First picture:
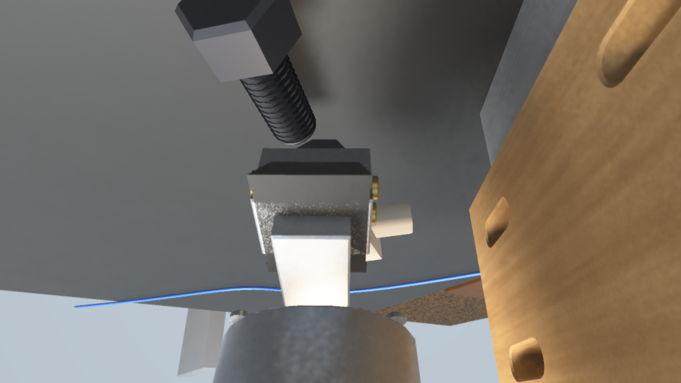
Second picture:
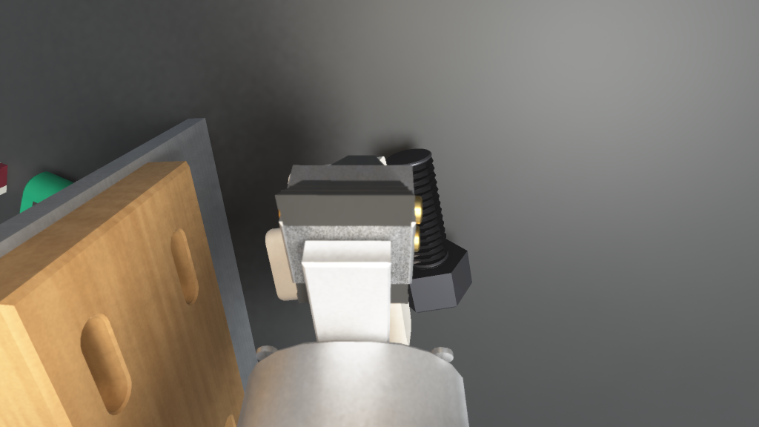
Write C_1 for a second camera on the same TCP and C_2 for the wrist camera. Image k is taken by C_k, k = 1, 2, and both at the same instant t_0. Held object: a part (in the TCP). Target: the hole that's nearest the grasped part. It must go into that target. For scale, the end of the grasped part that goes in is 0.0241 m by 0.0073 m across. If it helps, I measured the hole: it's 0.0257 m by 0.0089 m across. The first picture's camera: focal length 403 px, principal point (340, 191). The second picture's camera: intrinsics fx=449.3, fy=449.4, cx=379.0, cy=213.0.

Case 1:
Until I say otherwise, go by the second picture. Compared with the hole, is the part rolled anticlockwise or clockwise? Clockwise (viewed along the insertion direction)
Clockwise
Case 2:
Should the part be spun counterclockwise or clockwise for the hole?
Counterclockwise
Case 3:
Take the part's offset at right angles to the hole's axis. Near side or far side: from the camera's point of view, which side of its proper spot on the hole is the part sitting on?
Far side
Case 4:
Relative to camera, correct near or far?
Near
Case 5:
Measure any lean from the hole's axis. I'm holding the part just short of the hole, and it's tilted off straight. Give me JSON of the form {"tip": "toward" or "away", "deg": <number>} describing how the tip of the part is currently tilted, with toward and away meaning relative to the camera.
{"tip": "away", "deg": 6}
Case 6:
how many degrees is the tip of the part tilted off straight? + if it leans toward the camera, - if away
-6°
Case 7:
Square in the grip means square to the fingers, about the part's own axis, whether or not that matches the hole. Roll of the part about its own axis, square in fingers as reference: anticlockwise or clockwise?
Clockwise
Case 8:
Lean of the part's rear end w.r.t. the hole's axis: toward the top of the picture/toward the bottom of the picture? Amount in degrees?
5 degrees up
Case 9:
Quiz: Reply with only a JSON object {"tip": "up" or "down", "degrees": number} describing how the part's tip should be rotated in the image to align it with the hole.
{"tip": "up", "degrees": 5}
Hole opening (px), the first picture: (496, 223)
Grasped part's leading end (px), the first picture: (411, 218)
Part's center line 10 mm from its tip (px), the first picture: (381, 222)
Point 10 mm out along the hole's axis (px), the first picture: (465, 224)
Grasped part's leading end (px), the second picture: (275, 265)
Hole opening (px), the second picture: (185, 267)
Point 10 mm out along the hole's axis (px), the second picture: (216, 266)
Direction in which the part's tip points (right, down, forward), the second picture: [-0.98, 0.13, 0.15]
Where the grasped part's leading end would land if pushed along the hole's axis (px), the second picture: (189, 267)
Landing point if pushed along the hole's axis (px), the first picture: (496, 215)
